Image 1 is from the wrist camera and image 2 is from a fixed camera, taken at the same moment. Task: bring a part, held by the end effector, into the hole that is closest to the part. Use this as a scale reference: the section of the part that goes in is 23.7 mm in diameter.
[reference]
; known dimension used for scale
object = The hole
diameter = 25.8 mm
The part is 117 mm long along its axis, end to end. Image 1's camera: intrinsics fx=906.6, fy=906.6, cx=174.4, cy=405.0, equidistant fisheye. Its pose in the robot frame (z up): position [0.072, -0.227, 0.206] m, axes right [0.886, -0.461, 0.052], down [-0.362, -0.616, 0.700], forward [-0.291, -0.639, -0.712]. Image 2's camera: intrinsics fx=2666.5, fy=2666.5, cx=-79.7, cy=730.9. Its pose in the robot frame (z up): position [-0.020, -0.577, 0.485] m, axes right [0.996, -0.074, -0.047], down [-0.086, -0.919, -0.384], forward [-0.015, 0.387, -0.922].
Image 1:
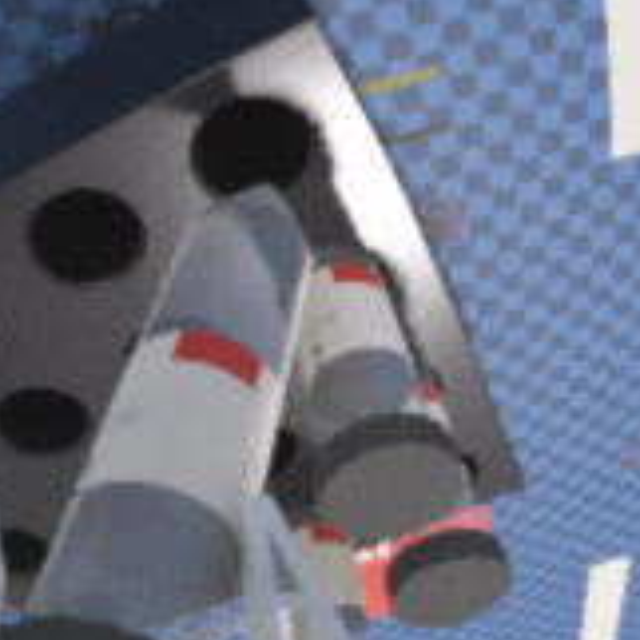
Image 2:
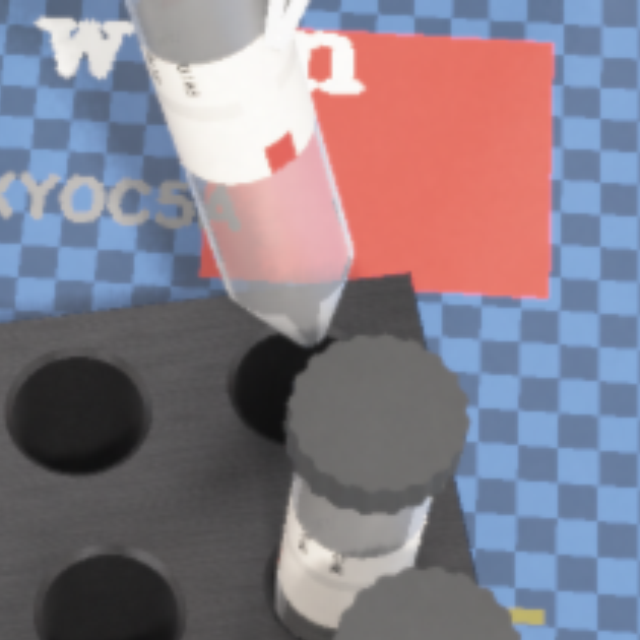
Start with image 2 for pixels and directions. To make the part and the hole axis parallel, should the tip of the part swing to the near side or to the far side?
far side

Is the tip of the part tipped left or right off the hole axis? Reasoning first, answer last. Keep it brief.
Tip at (309, 332)
50 mm back along its center line: (254, 158)
If it were straight, that would be at (335, 178)
The difference has a component of 83.4 px left
At about 5.92 px/mm, that's 83.4 / 5.92 = 14.1 mm
Its back end leans asin(14.1 / 50) = 16° that way, so its tip points right
So: right

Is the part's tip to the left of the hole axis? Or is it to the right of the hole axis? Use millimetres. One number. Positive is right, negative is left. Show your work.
Tip at (309, 332), hole at (301, 383)
Gap along the axis ≈ 18.4 mm
Pushed straight in, it lands at (301, 382)
Its miss has a component of 0.3 px left
Scale that way ≈ 5.23 px/mm
Offset = 0.3 / 5.23 = 0.1 mm
So: -0.1

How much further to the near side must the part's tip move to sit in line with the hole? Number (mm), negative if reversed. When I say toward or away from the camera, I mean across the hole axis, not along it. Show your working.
Image 2: tip at (309, 332), hole at (301, 383)
Image 1: tip at (265, 197), hole at (254, 154)
Let g be the gap along the axis, d the offset away from image 2's camera, and s the offset to the right in image 2
s ≈ -0.1 mm
In image 2 it looks 9.5 mm out along the axis: 0.51 g + 0.86 d = 9.5
In image 1 it looks 8.9 mm out along the axis: 0.49 g - 0.87 d + 0.05 s = 8.9
Solving: g = 18.4 mm, d = 0.1 mm
So: 0.1

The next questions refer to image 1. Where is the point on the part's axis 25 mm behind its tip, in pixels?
(242, 267)

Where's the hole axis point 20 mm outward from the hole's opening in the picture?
(266, 202)

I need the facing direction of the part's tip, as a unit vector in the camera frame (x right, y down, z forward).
[0.24, -0.68, 0.70]

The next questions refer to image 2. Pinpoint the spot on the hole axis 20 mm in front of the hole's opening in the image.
(310, 329)

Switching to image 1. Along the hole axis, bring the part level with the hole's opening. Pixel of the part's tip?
(254, 153)
